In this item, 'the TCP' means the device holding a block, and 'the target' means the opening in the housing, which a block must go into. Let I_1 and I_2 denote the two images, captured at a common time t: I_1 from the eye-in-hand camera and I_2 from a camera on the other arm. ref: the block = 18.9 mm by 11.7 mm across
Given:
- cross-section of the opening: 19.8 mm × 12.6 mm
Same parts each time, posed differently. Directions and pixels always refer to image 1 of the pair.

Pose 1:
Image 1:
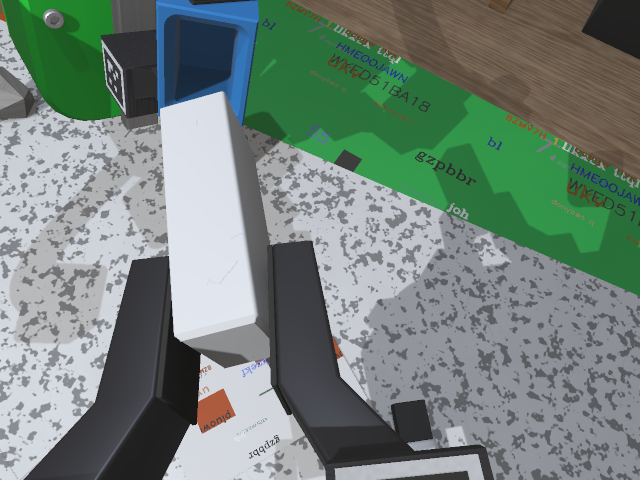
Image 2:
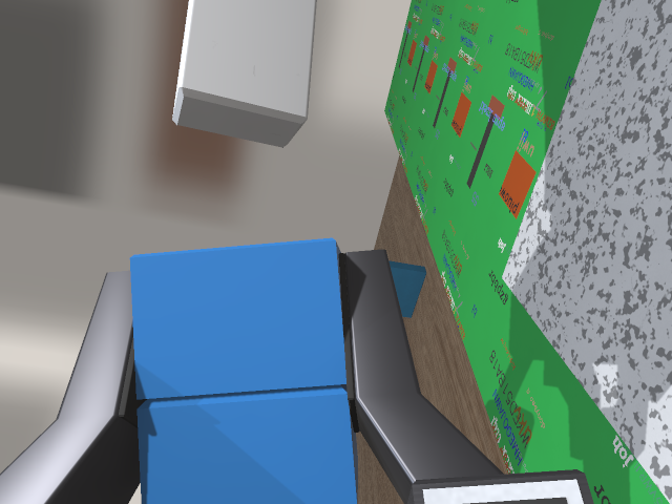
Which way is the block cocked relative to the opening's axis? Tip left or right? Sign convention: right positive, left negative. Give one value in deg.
-8
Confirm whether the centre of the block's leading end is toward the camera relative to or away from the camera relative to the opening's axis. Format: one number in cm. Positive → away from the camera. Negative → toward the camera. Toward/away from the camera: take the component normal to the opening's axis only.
-0.06
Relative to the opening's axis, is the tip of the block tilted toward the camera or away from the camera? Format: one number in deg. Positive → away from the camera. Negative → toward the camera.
-8
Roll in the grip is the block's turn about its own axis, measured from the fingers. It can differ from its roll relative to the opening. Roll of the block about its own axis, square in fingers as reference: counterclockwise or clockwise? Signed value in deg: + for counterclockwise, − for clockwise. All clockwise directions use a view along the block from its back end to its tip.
6
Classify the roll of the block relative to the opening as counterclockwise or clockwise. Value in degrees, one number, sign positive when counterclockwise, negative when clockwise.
25
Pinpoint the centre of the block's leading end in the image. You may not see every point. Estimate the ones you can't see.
(210,131)
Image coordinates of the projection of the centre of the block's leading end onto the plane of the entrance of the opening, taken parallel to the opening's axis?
(213,71)
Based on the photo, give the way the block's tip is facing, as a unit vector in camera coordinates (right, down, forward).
[-0.20, -0.86, 0.47]

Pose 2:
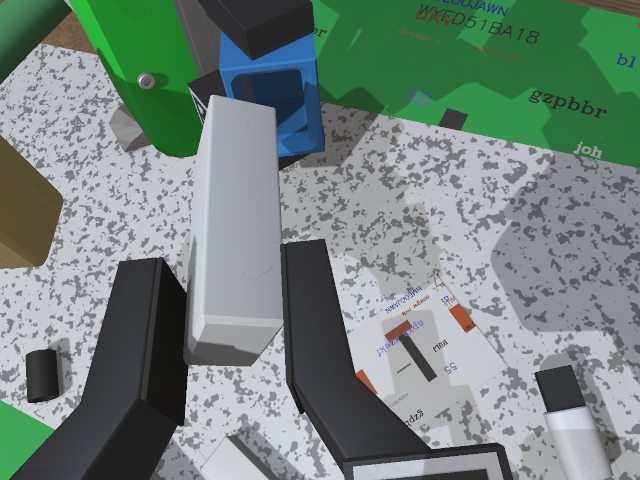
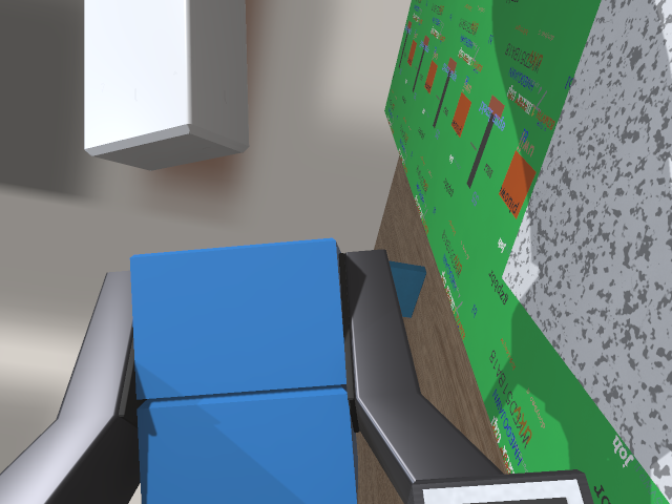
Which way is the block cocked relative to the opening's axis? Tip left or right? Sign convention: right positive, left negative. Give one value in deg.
0
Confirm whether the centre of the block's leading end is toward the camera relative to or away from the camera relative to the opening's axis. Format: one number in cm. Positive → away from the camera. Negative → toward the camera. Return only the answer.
-0.69
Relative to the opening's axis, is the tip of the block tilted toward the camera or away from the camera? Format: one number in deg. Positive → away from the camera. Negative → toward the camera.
-2
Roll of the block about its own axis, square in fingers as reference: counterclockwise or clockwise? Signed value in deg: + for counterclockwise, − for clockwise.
-25
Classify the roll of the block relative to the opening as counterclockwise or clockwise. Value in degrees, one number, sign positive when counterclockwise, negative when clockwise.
-25
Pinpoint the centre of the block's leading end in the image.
(233,134)
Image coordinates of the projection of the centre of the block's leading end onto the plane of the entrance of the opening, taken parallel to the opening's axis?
(234,89)
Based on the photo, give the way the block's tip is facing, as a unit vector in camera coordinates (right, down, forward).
[-0.08, -0.85, 0.52]

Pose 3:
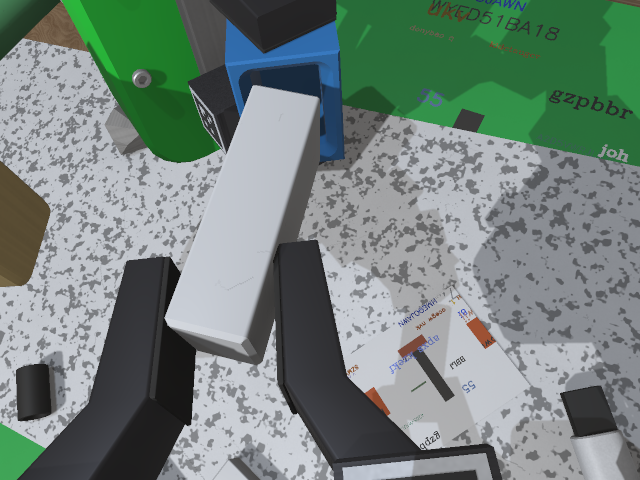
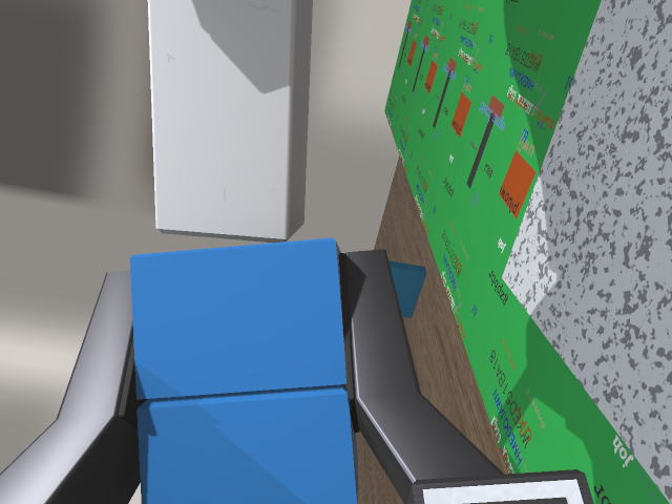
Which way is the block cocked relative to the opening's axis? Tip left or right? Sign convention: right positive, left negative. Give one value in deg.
18
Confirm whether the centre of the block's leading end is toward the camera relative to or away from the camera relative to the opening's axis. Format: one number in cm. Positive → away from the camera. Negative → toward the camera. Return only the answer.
-0.18
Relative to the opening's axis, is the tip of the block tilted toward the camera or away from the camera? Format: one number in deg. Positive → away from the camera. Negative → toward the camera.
-10
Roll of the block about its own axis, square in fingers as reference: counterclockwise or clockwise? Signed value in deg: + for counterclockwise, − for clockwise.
-4
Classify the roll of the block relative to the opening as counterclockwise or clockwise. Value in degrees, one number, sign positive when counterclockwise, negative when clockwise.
-5
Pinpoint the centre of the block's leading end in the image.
(290,122)
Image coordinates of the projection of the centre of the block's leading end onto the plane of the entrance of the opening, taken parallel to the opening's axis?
(289,110)
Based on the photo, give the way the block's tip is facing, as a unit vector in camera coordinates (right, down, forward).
[0.23, -0.89, 0.39]

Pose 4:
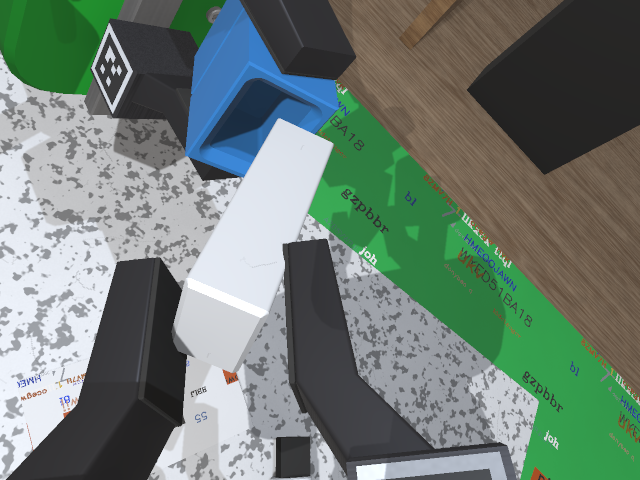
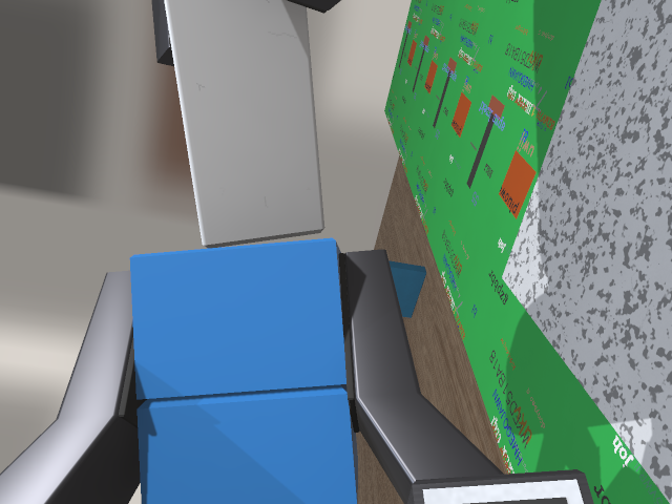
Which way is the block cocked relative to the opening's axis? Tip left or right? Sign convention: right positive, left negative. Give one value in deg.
18
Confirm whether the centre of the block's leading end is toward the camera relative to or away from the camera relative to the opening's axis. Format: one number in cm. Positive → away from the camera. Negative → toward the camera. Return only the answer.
0.50
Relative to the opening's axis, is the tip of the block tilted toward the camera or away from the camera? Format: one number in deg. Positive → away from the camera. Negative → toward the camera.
11
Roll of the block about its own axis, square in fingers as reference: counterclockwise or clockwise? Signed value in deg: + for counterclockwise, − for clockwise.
-26
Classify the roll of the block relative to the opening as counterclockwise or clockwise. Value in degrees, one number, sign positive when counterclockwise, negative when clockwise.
16
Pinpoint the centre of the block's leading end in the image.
(292,164)
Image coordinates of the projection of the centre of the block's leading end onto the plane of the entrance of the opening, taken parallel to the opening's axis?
(291,151)
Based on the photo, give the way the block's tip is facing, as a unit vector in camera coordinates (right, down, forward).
[0.23, -0.68, 0.70]
